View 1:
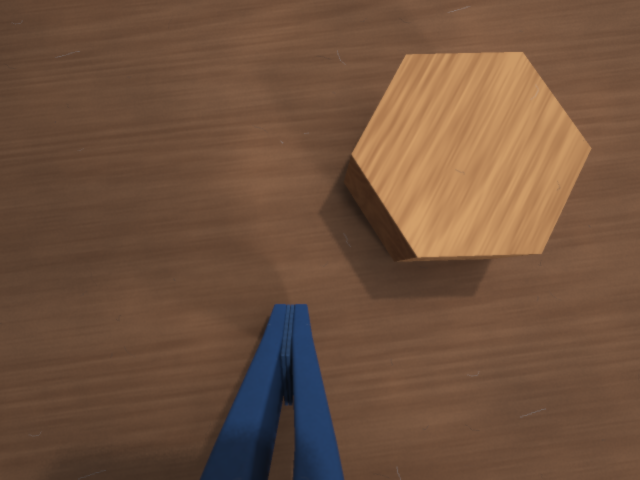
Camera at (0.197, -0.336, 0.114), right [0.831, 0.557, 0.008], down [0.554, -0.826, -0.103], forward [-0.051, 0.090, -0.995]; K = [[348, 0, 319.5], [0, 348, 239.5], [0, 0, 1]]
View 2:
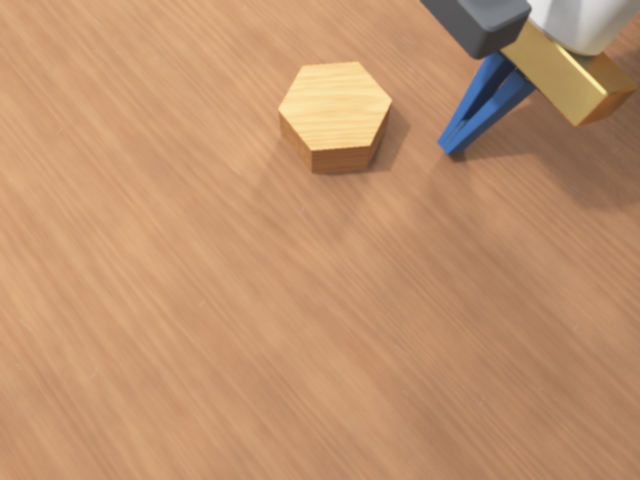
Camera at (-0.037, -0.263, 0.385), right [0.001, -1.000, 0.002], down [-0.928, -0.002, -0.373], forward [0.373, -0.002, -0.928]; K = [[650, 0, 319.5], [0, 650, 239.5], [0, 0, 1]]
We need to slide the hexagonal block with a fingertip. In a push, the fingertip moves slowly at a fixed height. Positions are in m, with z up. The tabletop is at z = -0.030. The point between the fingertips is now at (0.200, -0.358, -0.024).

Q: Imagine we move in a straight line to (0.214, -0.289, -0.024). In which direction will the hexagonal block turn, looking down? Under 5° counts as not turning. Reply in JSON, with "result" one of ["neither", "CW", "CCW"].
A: {"result": "neither"}

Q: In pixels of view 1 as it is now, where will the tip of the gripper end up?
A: (415, 202)
